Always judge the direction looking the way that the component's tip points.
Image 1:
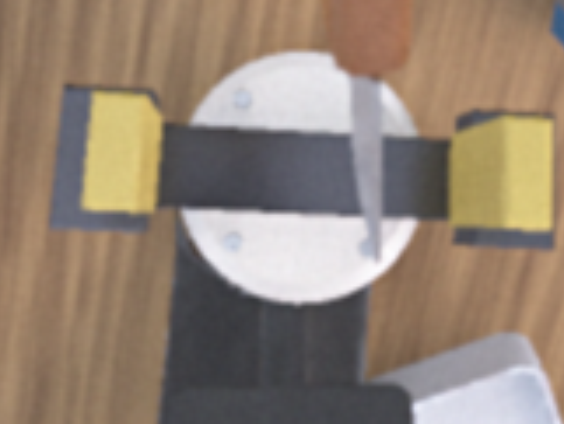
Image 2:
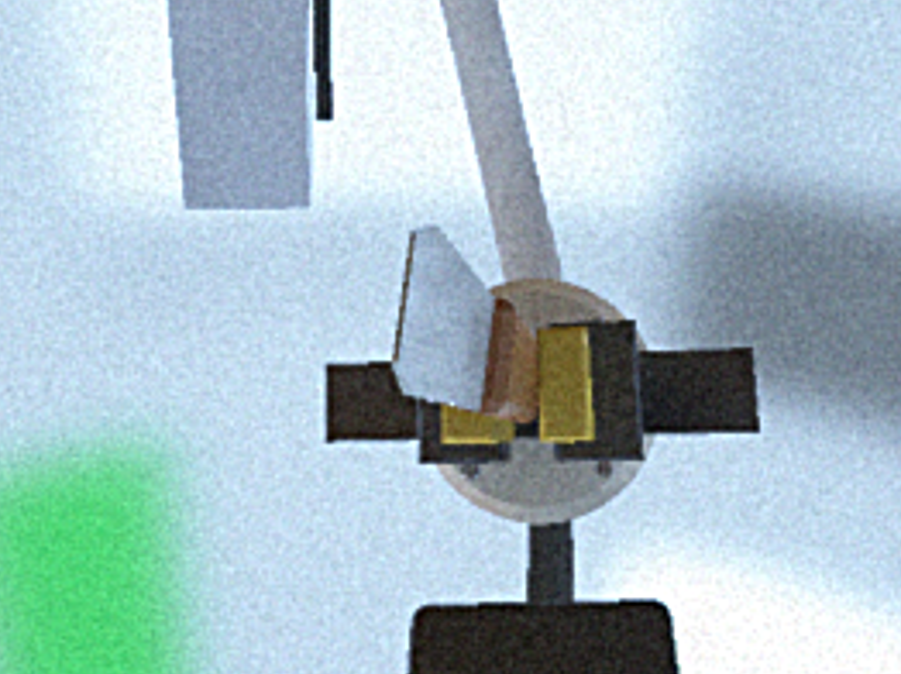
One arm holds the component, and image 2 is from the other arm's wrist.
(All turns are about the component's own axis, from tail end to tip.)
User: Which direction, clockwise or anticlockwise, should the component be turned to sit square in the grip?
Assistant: Clockwise
